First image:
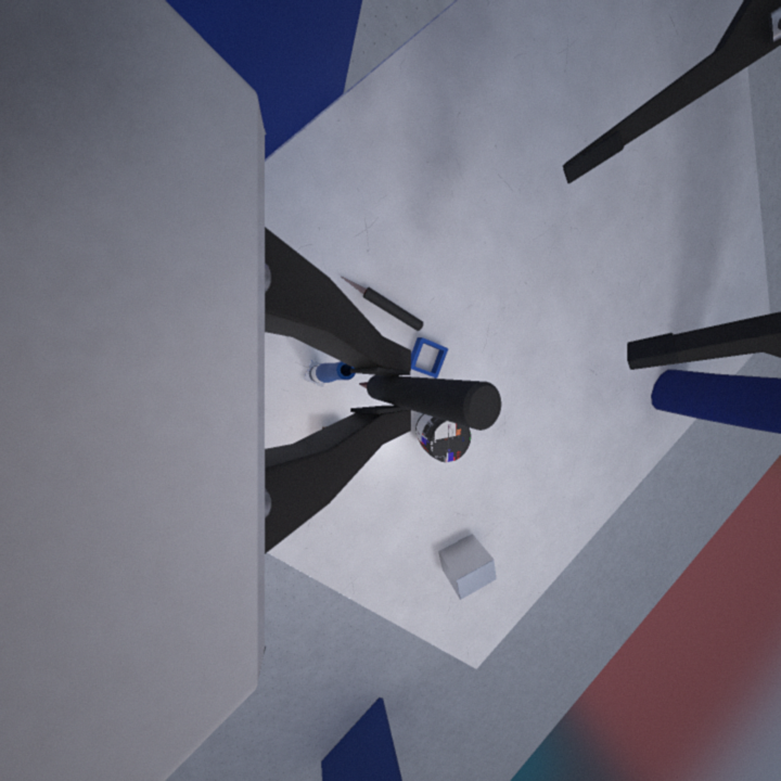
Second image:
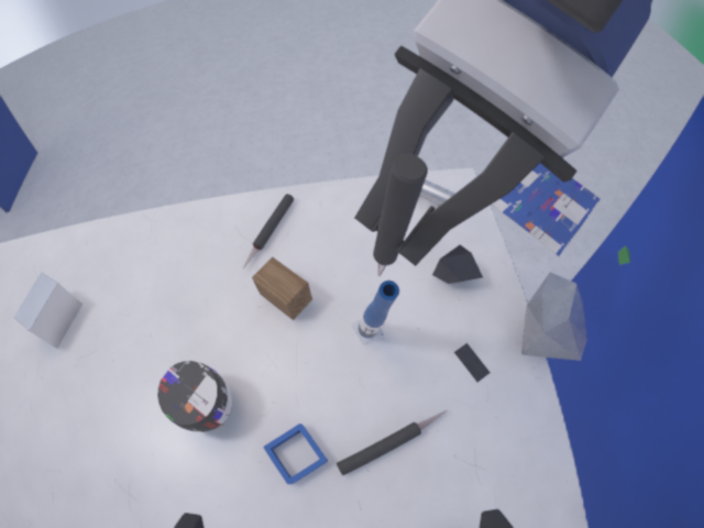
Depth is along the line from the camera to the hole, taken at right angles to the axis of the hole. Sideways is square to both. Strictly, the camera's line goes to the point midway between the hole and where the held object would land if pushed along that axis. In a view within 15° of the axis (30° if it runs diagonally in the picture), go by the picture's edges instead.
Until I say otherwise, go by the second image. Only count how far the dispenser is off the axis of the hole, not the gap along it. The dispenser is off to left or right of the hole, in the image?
Left
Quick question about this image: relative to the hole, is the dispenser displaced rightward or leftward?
It's displaced leftward.
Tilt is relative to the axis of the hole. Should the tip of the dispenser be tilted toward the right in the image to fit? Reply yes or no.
no
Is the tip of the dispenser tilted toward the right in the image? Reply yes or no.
yes
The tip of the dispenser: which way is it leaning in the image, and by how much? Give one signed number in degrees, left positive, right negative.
-2.4°
